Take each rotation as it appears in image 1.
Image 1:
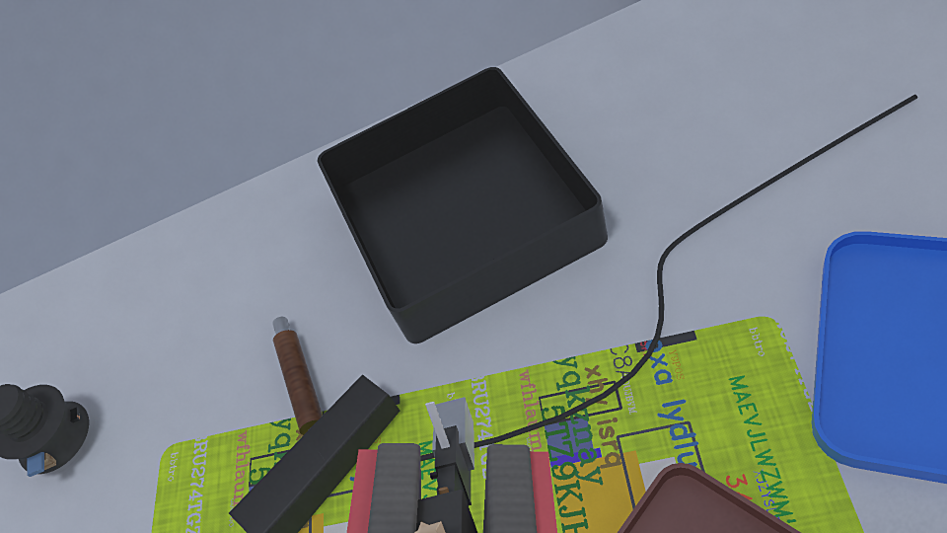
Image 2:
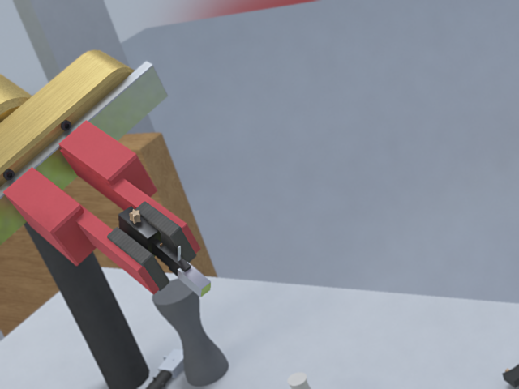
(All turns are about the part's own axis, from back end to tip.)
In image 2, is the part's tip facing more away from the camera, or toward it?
Toward
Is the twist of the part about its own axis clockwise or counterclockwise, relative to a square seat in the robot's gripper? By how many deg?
17° counterclockwise
